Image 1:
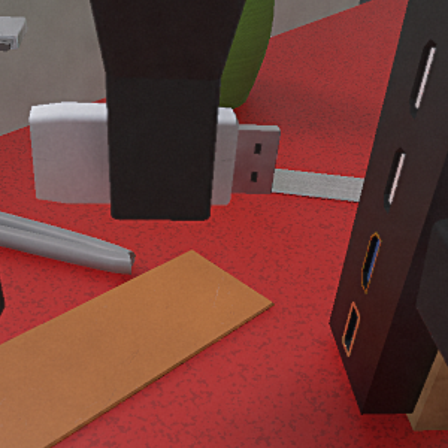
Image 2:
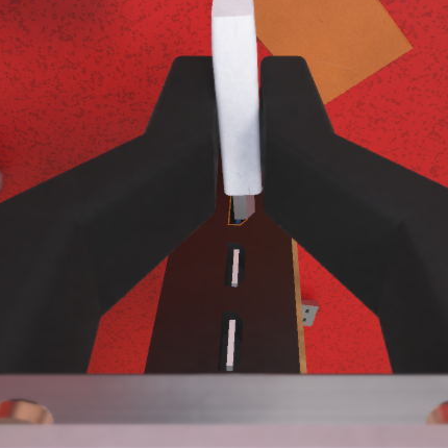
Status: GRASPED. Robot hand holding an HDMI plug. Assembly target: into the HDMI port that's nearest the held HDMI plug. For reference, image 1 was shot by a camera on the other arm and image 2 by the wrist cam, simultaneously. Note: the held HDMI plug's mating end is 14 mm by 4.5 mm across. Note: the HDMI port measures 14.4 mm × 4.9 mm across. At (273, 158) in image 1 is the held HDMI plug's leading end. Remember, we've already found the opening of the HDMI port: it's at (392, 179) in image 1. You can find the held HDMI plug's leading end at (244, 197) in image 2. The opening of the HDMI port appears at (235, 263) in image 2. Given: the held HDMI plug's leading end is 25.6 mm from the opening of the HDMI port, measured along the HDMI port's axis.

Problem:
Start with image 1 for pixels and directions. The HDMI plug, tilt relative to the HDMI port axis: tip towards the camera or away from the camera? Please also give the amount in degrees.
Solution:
3° away
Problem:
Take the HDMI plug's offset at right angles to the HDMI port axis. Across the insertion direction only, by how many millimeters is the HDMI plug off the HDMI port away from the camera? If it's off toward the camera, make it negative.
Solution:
+0.8 mm
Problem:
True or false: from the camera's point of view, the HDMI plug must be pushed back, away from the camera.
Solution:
False
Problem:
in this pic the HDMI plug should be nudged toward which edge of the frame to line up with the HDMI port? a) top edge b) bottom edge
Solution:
b
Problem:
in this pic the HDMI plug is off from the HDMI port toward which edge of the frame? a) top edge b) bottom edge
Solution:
a
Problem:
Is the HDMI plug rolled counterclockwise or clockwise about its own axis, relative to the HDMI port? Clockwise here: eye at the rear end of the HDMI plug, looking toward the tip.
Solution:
Counterclockwise
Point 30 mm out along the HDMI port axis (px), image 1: (253, 176)
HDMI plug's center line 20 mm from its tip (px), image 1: (178, 156)
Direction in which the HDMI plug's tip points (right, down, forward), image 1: [0.99, -0.01, 0.16]
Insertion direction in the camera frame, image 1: [0.99, 0.00, 0.11]
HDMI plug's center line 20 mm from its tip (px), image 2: (240, 126)
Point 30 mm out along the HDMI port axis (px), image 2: (235, 174)
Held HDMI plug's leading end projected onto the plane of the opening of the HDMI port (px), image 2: (244, 273)
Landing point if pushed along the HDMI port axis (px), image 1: (392, 161)
